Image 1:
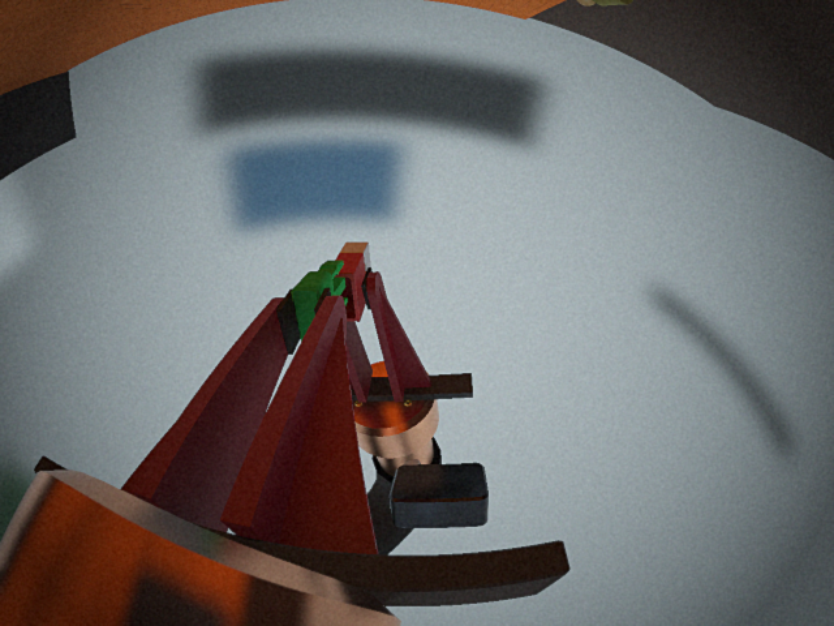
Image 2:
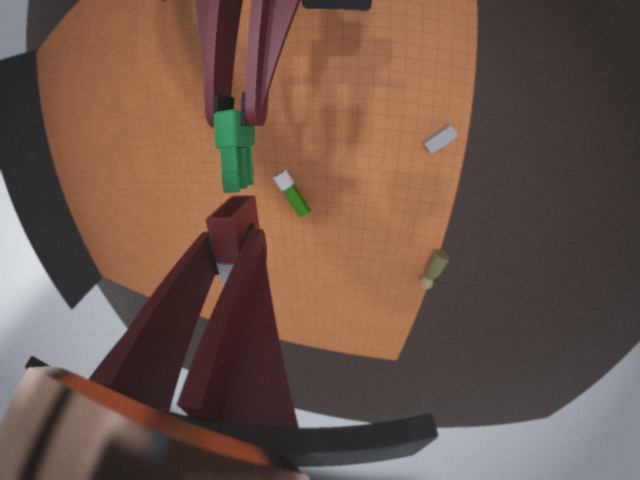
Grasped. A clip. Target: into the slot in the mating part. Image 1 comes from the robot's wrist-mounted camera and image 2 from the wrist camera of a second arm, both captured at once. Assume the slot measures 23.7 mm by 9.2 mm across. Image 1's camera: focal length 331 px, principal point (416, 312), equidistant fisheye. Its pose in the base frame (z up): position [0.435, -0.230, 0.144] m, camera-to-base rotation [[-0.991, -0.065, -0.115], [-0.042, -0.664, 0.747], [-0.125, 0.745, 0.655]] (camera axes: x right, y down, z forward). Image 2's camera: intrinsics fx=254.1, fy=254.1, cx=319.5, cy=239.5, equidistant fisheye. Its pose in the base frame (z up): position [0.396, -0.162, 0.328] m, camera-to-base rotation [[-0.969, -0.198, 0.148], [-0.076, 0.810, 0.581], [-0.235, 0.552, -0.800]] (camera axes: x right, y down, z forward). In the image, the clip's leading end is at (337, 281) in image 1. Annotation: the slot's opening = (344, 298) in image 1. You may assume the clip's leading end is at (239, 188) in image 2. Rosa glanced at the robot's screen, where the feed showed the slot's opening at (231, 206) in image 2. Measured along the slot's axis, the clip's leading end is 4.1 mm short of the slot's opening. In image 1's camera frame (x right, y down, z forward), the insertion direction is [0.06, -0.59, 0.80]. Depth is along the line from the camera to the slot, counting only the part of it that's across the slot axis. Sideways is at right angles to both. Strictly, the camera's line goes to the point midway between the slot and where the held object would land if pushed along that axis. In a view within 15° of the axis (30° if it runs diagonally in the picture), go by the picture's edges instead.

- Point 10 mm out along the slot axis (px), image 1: (338, 311)
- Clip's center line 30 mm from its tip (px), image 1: (314, 314)
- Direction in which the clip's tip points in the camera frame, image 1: [0.07, -0.48, 0.88]
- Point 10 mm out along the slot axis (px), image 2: (228, 184)
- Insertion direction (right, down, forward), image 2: [0.02, 0.87, 0.50]
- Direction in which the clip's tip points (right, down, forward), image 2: [0.01, 0.93, 0.37]
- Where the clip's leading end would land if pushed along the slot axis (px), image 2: (240, 196)
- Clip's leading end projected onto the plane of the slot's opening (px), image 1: (339, 276)

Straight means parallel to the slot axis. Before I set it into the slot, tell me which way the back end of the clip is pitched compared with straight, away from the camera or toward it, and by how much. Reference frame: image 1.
Toward the camera by 6.8°

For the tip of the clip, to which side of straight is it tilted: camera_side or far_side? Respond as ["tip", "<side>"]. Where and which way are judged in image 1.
["tip", "far_side"]

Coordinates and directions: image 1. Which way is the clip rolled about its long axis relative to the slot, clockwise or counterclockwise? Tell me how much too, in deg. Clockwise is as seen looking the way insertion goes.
Counterclockwise, 0.7 degrees

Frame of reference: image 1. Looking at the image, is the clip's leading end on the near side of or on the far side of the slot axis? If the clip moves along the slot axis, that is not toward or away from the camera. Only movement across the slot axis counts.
Near side

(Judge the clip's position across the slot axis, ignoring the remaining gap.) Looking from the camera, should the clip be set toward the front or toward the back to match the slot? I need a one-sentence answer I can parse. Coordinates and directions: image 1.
It should be set toward the back.

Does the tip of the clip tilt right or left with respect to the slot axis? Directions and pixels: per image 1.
Right

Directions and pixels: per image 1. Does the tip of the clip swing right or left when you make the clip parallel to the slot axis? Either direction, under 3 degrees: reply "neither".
Left
